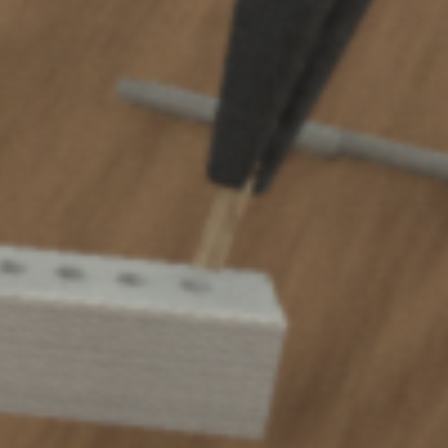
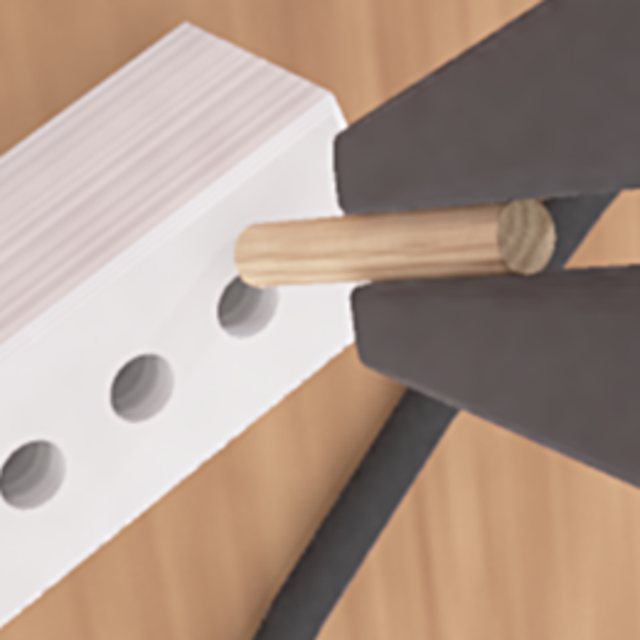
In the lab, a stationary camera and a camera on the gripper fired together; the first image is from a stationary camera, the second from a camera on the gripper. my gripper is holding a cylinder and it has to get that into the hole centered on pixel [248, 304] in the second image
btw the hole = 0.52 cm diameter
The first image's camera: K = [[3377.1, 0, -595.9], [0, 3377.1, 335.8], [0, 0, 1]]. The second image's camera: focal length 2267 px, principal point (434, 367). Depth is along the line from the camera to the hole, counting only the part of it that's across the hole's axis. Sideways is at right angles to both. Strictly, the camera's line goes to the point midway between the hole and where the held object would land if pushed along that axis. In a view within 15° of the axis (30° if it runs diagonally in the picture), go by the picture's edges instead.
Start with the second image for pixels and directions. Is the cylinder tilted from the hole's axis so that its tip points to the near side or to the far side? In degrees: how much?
far side, 11 deg
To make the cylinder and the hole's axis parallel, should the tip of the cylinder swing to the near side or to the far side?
near side
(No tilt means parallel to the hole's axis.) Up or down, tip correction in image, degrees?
Up 18°
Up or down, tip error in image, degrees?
Down 18°
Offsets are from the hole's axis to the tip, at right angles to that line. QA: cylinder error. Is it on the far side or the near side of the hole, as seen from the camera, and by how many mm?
Near side, 3 mm
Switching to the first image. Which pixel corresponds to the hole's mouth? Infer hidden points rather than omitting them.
(195, 286)
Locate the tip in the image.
(206, 268)
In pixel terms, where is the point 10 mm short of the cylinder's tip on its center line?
(227, 208)
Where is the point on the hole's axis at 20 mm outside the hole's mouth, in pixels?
(218, 168)
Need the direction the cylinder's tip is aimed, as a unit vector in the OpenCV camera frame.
[-0.30, 0.94, 0.14]
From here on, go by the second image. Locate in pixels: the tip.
(261, 255)
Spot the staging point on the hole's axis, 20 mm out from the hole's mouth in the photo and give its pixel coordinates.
(415, 410)
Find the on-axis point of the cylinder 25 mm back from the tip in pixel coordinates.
(488, 238)
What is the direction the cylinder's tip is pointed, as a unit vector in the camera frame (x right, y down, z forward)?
[-0.61, 0.00, 0.79]
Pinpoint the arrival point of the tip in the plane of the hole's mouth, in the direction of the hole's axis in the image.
(248, 247)
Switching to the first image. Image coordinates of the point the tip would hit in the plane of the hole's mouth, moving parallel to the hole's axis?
(204, 278)
